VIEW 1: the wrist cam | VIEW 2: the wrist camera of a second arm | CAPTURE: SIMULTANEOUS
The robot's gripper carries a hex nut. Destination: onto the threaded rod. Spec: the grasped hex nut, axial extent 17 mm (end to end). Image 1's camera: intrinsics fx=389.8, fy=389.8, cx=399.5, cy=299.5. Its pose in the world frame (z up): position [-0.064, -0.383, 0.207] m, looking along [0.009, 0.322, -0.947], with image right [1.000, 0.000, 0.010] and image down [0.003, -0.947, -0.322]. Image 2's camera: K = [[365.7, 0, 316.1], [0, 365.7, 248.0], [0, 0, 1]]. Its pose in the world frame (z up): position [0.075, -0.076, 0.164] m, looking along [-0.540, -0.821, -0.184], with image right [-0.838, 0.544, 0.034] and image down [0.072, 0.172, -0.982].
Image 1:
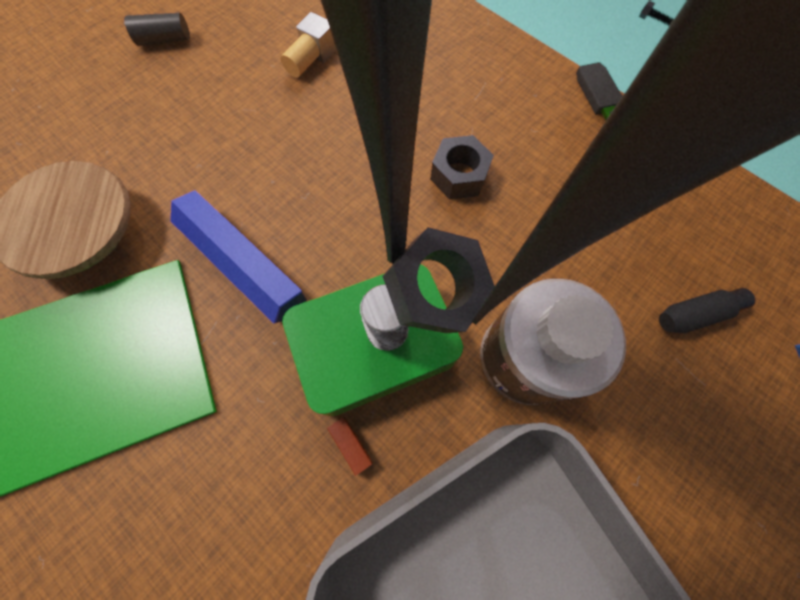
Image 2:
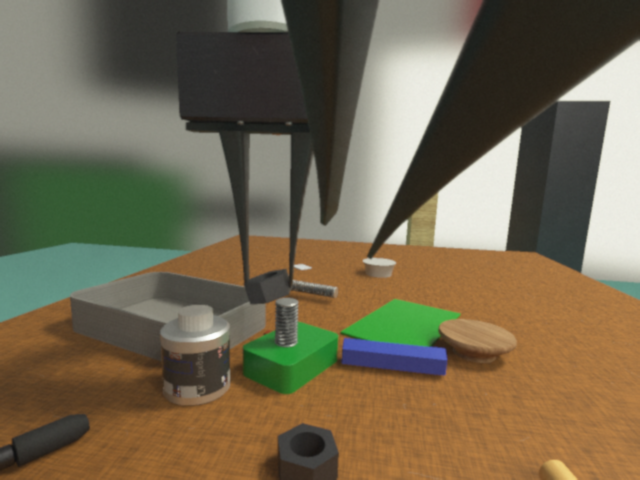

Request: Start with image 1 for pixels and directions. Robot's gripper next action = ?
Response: Tilt the hex nut's upper end 15° left and 10° to the far side, pivoting on its lower end. Shift the hex nut 16 mm left and 7 mm to the near side. Then slide it straight on.
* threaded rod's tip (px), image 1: [385, 307]
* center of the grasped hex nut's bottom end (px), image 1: [429, 286]
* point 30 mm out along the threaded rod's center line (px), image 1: [383, 278]
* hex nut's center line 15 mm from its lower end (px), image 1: [444, 280]
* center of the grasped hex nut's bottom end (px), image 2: [271, 296]
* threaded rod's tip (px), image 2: [286, 301]
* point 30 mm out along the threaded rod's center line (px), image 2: [287, 266]
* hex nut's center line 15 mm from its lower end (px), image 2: [266, 278]
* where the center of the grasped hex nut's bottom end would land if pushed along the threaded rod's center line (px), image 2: [271, 306]
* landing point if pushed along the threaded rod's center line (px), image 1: [427, 294]
